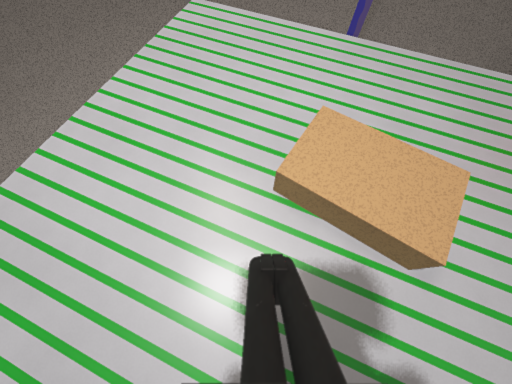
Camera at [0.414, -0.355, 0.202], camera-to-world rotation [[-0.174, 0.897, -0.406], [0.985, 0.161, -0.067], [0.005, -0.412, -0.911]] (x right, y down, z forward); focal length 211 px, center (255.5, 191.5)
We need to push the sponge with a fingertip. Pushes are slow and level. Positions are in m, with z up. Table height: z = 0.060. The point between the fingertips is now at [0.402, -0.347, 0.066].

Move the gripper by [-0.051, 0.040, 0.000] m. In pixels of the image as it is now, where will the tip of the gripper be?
[338, 202]

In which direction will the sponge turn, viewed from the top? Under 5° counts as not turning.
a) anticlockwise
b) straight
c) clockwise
b
